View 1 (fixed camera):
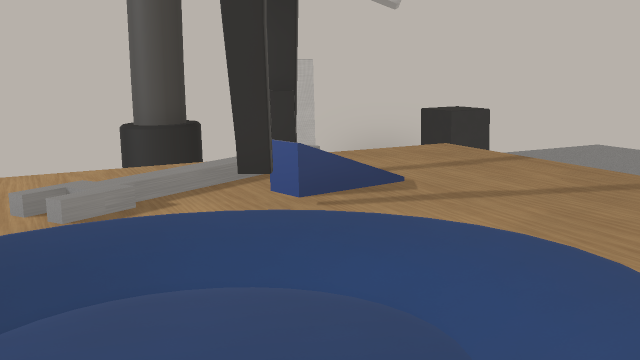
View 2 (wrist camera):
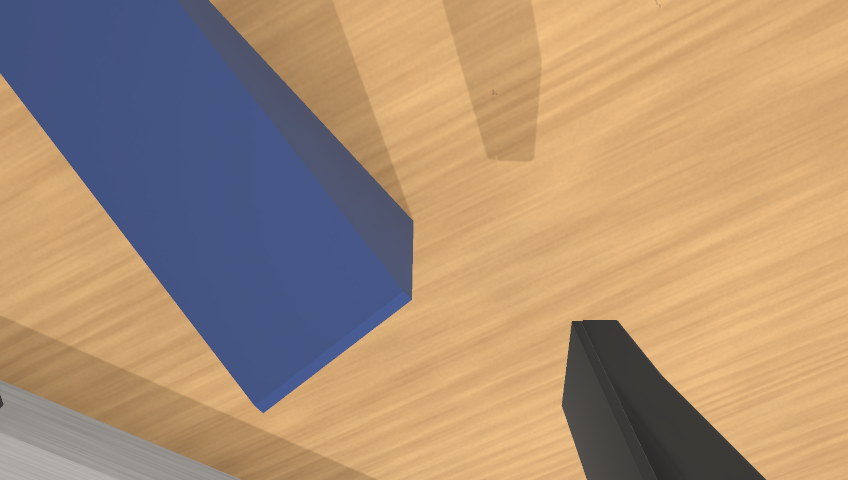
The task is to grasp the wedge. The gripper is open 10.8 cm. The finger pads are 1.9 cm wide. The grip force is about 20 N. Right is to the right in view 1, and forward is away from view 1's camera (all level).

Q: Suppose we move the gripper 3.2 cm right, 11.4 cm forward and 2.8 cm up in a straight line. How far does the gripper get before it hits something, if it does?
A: About 3.7 cm
